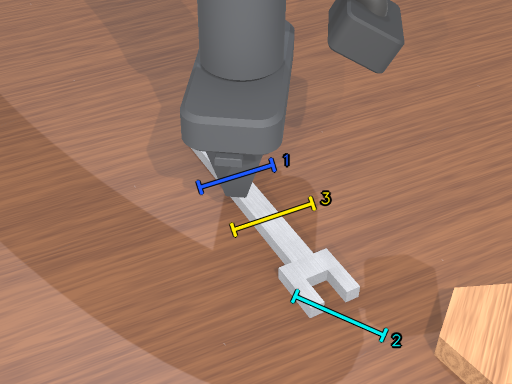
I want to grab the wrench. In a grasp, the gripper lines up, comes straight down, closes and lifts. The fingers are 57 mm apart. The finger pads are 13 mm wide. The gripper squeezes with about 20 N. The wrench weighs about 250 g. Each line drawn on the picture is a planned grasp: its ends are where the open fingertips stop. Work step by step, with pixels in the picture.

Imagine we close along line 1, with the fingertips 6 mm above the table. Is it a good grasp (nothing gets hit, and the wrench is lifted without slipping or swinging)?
Open fingertips: (199, 187) and (272, 164)
Way in: clear.
The fingers overlap it by 3 mm from their tips.
Width at the pads: 15 mm
Once gripped, the pads press on it head-on.
Weight: about 250 g
Center of mass: (262, 215), 43 mm horizontally from the middle of where it's gripped
The pads can hold that.
Answer: Yes
